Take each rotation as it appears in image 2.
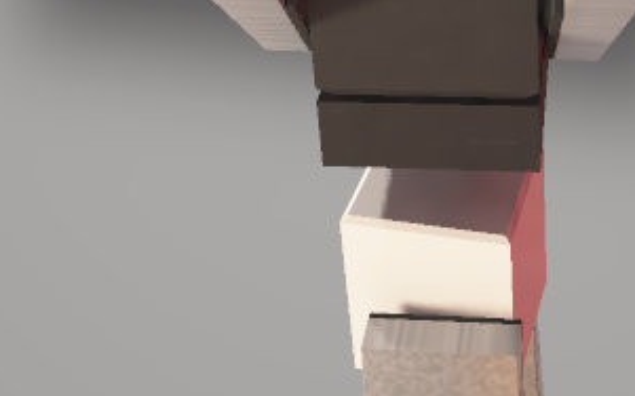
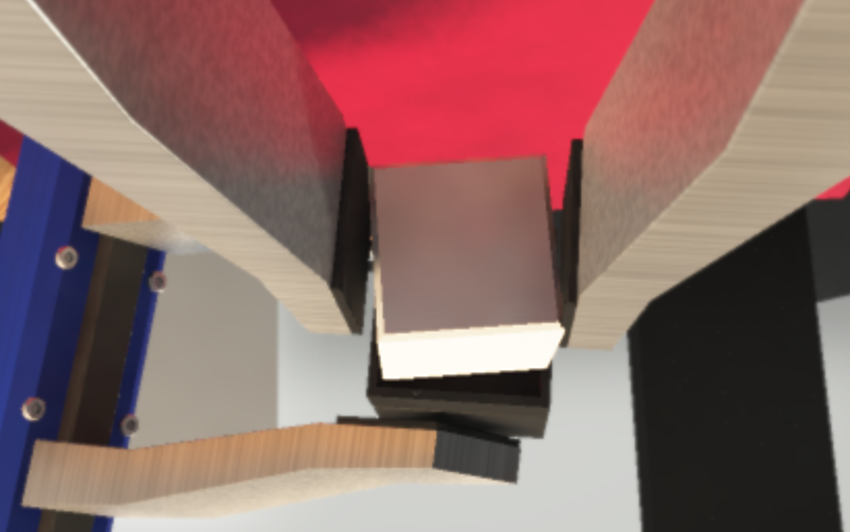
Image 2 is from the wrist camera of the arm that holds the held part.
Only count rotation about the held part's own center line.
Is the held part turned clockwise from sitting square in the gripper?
no

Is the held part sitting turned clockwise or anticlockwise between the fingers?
anticlockwise
